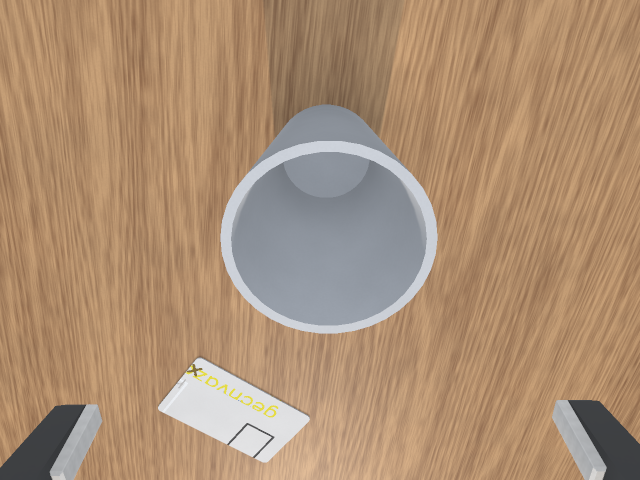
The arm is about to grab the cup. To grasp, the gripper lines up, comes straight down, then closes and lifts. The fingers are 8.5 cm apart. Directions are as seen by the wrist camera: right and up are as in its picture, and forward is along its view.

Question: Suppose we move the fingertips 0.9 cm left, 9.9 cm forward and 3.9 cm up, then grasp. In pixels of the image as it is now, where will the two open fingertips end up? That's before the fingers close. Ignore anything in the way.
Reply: (187, 223) and (411, 220)

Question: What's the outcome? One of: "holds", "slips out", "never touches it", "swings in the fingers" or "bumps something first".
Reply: bumps something first

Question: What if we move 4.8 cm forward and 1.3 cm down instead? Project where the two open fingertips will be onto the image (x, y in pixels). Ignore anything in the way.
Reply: (173, 401) and (475, 398)

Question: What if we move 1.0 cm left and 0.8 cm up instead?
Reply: (49, 368) and (500, 363)
